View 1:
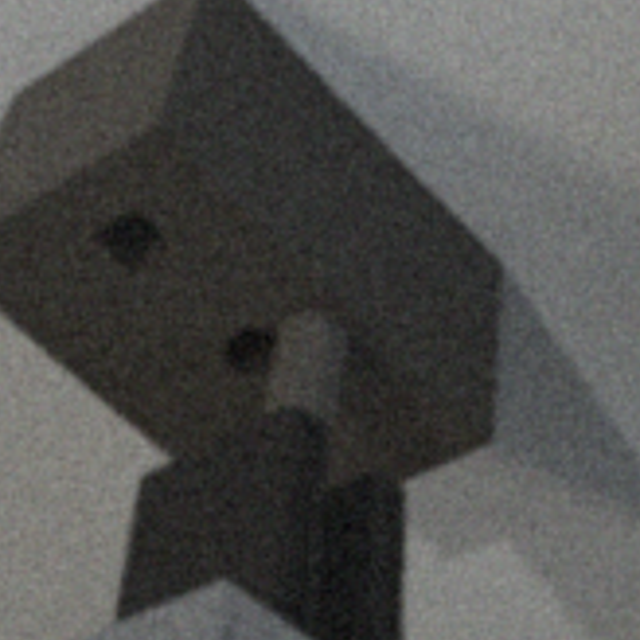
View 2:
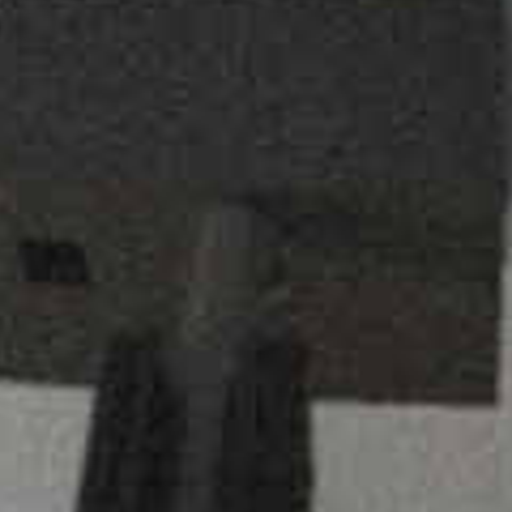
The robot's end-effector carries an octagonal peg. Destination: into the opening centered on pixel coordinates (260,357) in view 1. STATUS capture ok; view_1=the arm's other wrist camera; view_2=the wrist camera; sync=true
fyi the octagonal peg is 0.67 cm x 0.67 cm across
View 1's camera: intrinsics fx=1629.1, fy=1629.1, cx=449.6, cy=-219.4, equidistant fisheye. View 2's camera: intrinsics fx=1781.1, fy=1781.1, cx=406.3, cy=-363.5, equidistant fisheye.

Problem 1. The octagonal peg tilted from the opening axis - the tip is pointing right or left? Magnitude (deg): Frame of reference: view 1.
0°
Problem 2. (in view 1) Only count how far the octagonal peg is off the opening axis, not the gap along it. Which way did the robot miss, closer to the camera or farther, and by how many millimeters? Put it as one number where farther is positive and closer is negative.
-6.4 mm
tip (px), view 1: (314, 333)
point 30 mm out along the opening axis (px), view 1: (214, 581)
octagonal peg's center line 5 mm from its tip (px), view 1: (307, 368)
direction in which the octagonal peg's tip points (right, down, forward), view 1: [0.06, -0.44, 0.90]
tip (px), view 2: (237, 226)
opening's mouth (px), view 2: (249, 274)
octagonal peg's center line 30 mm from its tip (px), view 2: (200, 491)
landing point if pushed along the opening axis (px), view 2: (239, 217)
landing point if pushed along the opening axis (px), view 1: (315, 325)
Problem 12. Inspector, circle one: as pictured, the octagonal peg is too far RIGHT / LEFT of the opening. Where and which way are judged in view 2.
Left
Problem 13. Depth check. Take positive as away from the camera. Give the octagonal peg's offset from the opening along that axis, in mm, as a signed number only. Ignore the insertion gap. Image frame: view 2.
-7.9
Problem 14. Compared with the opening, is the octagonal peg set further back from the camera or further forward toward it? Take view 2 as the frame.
Further forward
